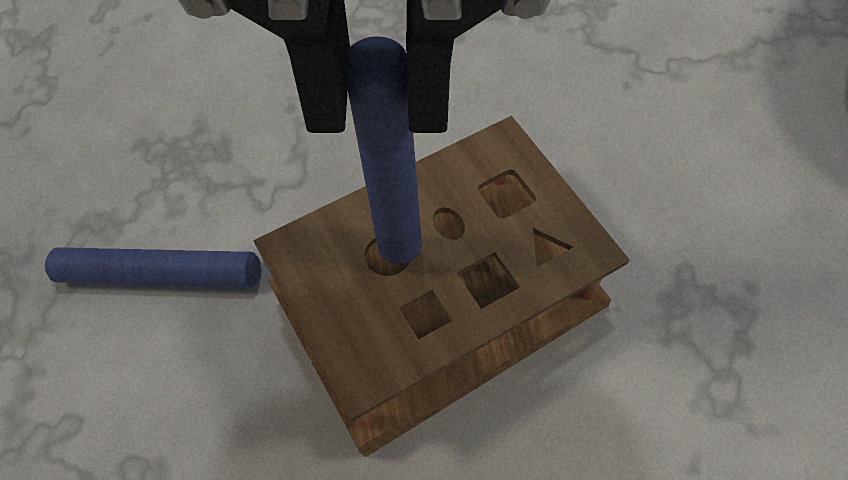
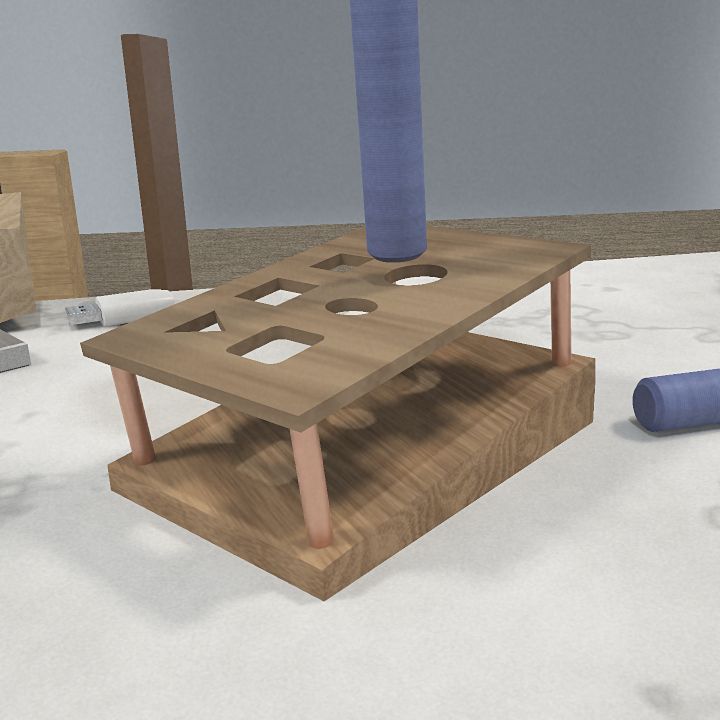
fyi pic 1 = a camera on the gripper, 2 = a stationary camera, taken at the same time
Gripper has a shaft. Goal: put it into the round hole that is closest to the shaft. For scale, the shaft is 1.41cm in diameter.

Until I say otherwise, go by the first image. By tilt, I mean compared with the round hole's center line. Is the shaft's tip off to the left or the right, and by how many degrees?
The right, 2°

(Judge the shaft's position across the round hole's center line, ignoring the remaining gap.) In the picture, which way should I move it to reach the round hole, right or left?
left

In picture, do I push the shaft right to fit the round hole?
No

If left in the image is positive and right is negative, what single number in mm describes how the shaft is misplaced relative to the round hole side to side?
-4.1 mm
